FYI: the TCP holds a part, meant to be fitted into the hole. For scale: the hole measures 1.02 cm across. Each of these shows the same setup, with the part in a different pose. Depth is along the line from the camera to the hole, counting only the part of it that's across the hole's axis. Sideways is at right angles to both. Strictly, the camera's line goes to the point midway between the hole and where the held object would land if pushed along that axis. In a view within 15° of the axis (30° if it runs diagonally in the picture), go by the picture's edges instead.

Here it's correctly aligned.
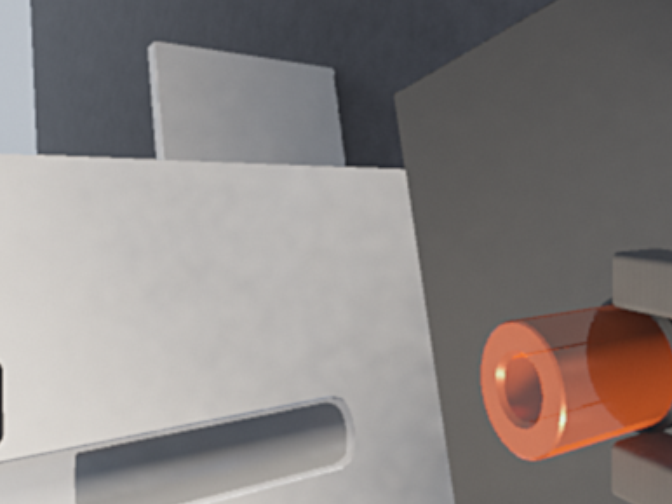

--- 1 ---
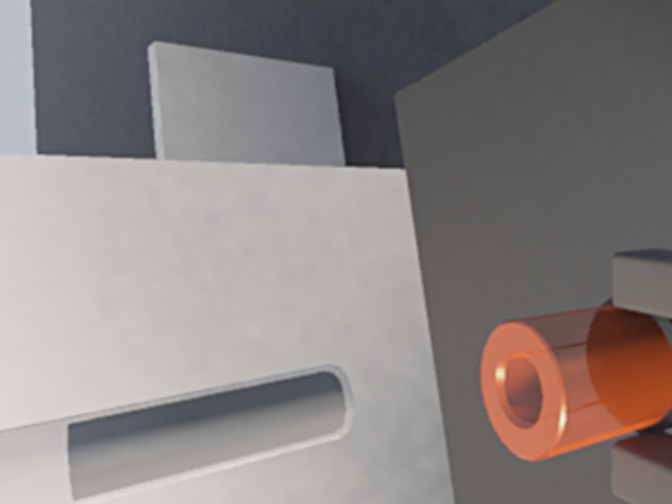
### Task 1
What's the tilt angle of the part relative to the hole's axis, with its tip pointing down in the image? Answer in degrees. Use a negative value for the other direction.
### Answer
-2
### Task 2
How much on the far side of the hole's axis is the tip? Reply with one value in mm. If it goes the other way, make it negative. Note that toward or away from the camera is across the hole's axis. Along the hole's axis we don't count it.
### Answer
-3
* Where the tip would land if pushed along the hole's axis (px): (524, 361)

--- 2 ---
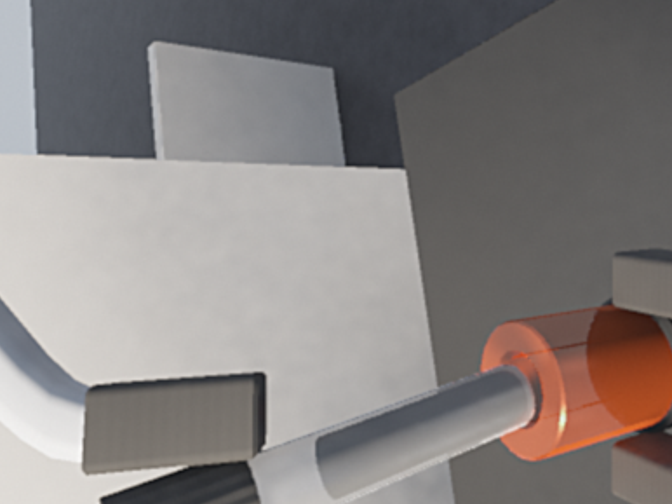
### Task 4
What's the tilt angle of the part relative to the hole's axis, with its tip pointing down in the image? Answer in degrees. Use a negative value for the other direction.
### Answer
-7
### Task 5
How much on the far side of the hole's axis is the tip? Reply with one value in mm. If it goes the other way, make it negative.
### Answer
-4
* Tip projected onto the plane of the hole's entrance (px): (534, 388)

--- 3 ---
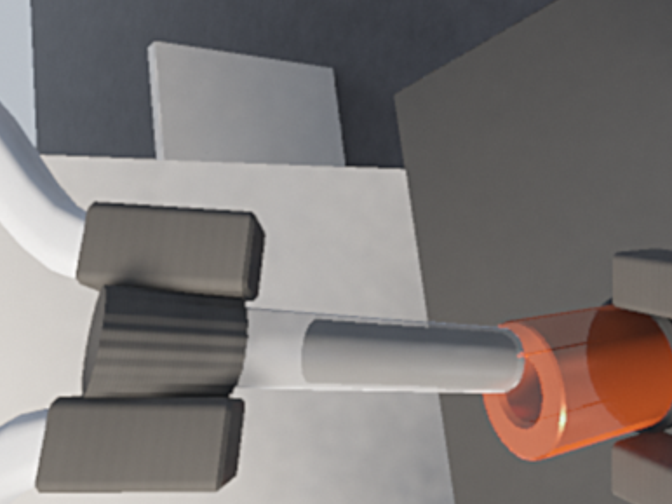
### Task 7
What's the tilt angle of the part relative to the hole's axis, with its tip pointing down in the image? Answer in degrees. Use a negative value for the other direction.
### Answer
+11
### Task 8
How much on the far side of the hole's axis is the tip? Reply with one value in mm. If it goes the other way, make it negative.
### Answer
-6
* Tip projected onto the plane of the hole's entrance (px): (534, 354)

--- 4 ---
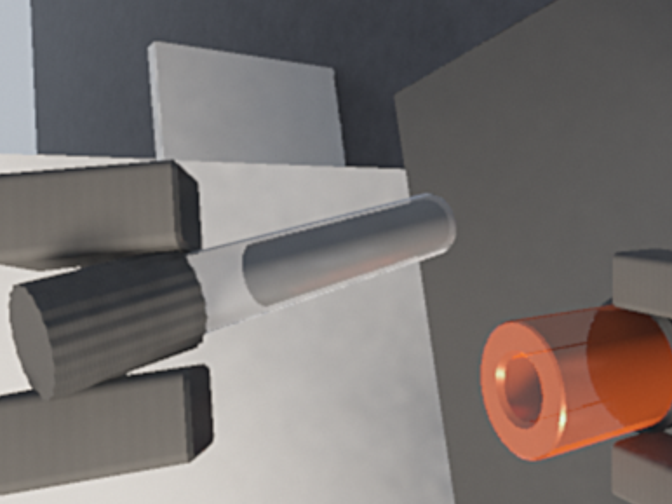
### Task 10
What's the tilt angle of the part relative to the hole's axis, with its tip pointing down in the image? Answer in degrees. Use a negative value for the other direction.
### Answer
-12
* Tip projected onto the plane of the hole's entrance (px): (500, 219)

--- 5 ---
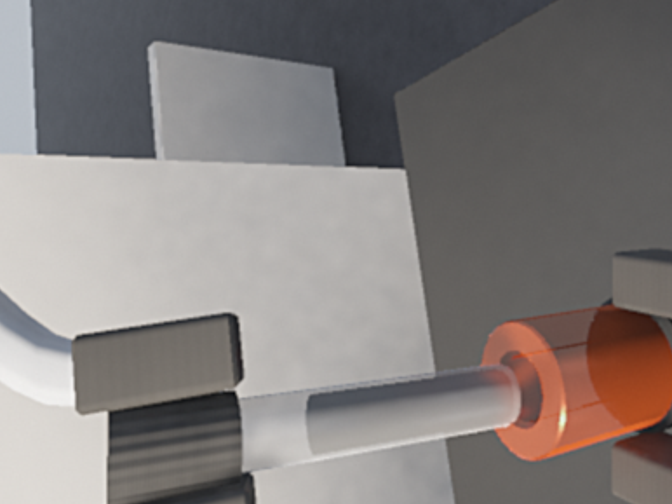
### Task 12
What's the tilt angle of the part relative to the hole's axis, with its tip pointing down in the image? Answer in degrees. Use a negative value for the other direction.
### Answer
+4
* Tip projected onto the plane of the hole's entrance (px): (518, 391)

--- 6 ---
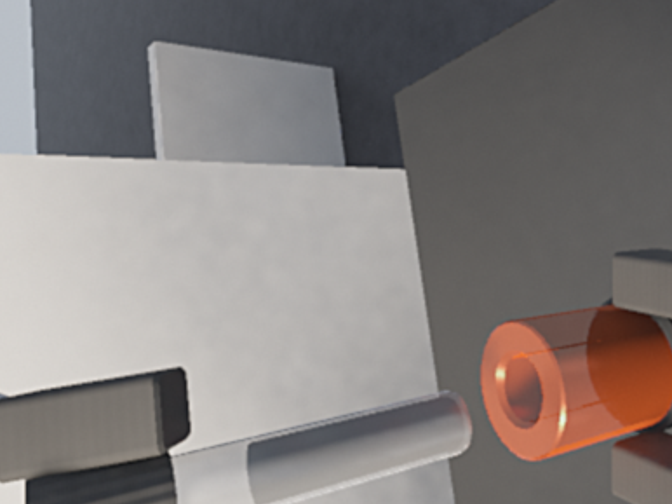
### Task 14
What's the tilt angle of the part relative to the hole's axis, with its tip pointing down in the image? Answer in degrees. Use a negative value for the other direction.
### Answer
-1
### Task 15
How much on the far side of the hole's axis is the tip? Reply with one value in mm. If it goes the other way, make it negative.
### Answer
+4
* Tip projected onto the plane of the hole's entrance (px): (508, 407)

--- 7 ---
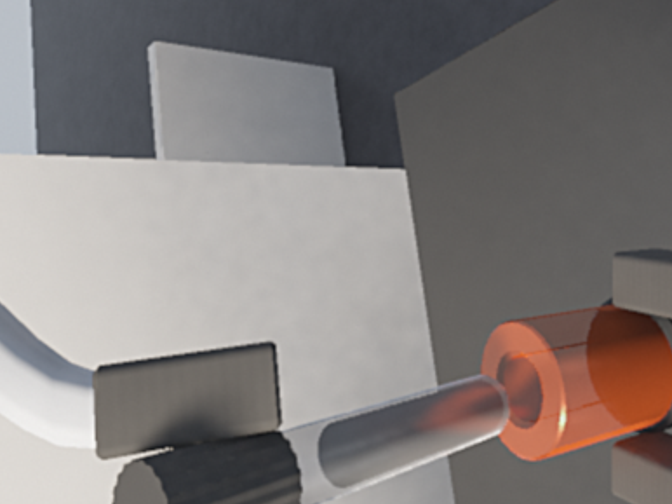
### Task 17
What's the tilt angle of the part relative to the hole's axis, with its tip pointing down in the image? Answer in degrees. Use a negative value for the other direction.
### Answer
-3
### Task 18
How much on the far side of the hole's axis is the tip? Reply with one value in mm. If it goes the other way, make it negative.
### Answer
+3
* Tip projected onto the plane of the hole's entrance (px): (508, 399)
